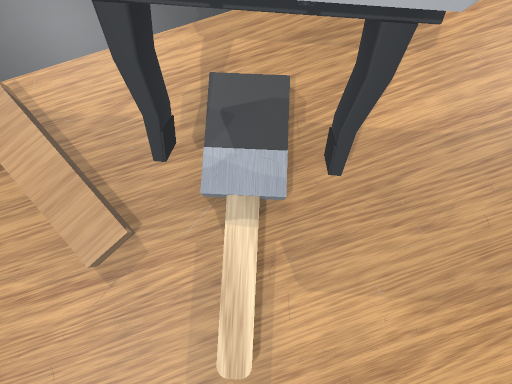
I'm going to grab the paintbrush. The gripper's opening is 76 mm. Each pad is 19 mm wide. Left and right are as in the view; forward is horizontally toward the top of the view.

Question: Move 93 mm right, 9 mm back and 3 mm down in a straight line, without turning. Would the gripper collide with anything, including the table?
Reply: No
